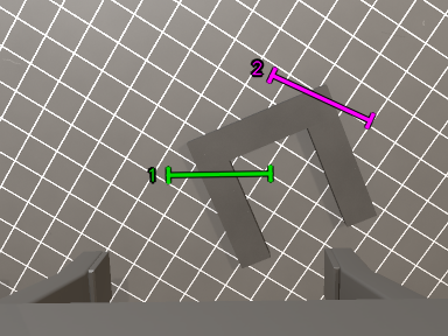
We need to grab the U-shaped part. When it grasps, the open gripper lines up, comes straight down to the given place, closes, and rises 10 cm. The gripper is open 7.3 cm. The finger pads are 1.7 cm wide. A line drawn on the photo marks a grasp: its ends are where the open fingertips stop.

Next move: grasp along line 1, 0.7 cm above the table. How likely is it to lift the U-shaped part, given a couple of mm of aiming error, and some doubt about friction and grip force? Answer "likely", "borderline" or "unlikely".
likely
